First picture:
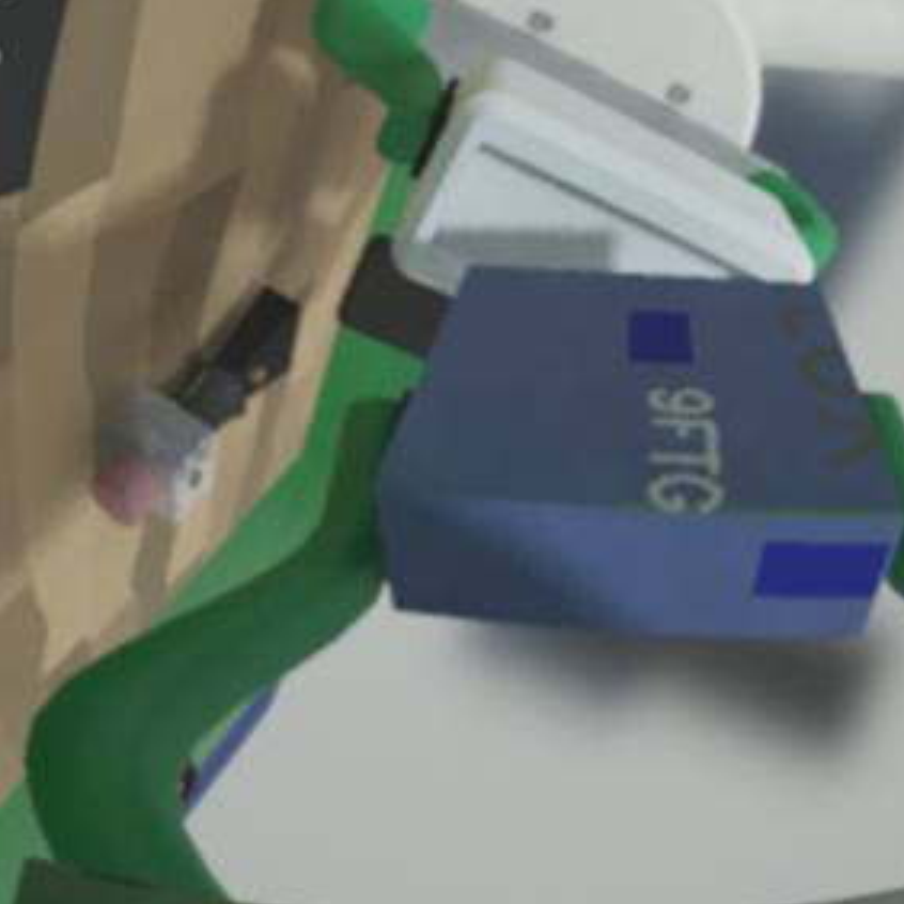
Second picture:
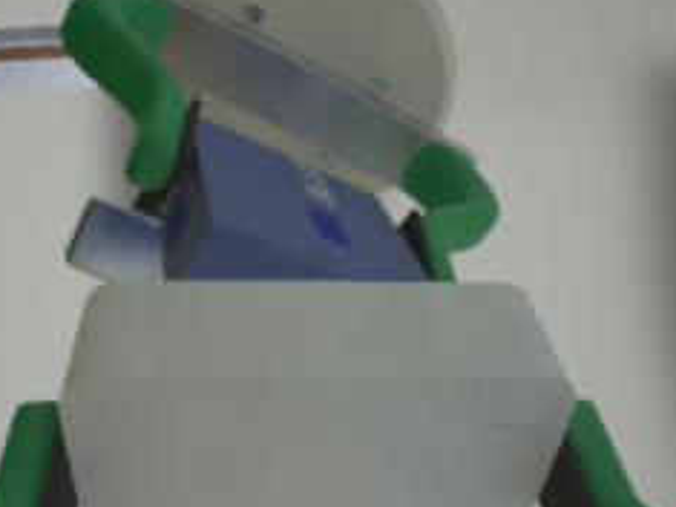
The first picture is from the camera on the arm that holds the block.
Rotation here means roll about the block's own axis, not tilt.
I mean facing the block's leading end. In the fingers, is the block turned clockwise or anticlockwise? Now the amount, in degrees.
0°

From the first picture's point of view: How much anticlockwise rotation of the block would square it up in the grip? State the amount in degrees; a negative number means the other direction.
0

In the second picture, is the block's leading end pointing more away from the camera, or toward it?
Toward

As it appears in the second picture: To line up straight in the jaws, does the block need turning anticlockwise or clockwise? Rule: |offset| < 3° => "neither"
neither
